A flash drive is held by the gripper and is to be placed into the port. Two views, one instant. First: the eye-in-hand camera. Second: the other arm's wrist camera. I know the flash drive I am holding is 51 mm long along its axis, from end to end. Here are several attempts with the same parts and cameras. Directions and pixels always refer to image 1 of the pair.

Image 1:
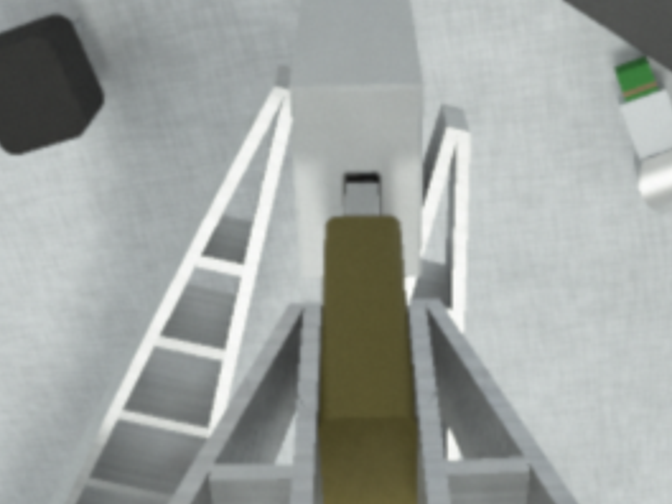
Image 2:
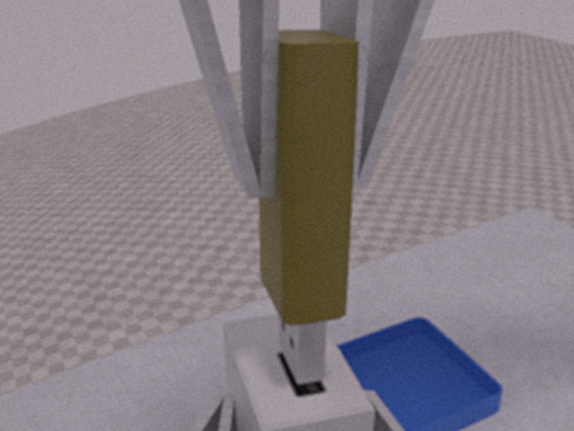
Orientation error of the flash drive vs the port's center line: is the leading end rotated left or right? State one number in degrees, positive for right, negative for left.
0
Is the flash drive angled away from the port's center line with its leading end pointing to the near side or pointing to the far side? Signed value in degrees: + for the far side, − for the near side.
0
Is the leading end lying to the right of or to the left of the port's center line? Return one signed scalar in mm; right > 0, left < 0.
0.0
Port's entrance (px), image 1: (362, 211)

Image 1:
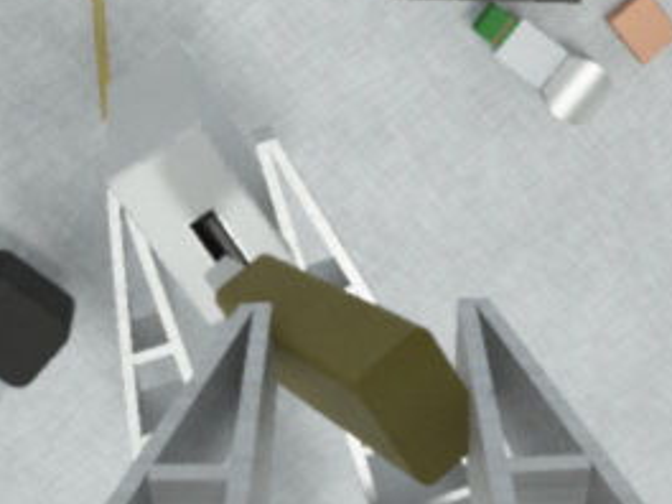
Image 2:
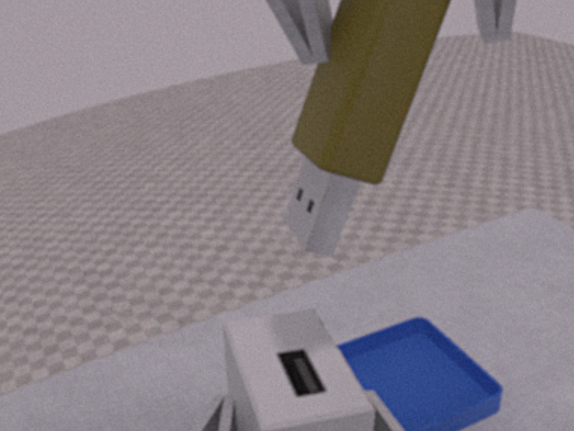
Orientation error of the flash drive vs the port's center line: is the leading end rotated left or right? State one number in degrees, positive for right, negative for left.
-17
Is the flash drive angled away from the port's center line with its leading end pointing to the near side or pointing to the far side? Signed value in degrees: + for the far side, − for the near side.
+8
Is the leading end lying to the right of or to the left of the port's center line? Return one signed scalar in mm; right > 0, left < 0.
+0.5
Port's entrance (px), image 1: (220, 245)

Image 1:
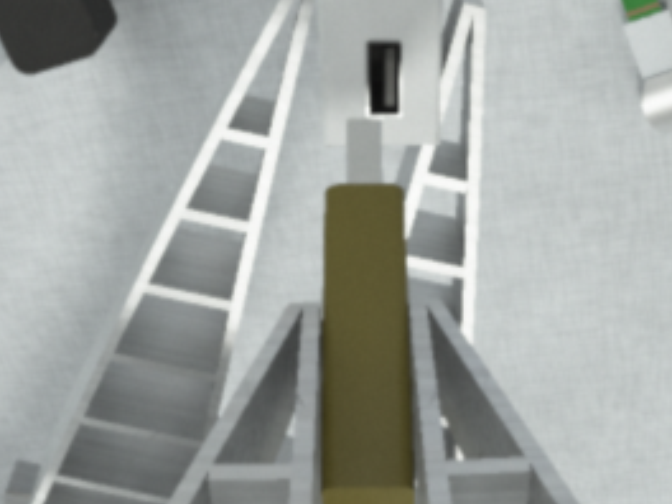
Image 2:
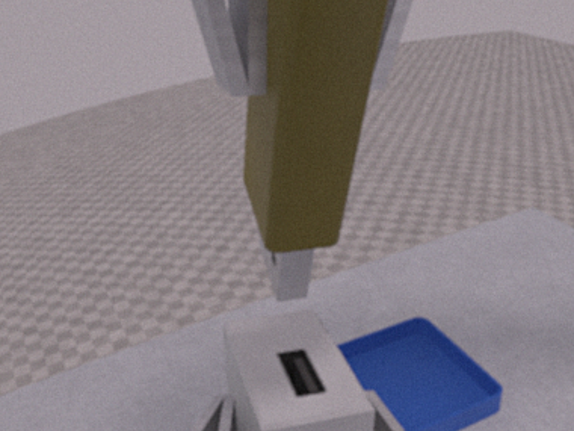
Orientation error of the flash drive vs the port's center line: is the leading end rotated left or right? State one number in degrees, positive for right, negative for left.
+1
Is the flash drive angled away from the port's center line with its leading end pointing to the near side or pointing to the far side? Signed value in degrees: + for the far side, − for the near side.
-21
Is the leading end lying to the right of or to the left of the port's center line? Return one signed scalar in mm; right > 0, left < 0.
-3.2
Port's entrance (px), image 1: (384, 79)

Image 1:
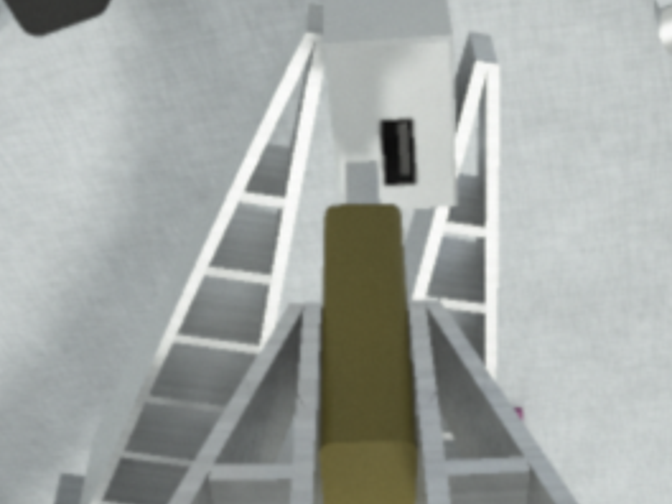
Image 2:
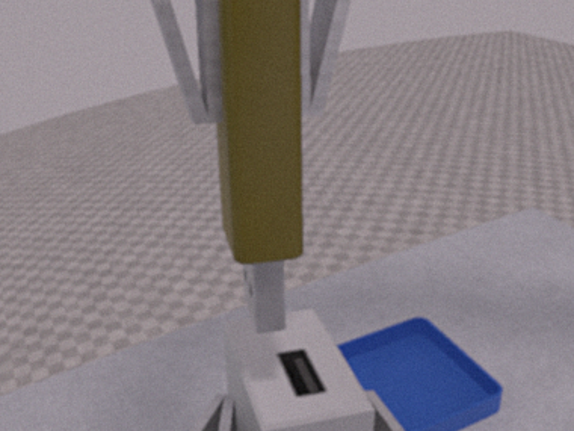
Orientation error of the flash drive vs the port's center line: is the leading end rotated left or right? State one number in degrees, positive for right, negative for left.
+1
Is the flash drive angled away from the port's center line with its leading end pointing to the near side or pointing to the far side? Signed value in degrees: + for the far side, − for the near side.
+3
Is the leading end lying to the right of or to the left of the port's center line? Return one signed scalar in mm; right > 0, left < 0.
-5.5
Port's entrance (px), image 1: (398, 152)
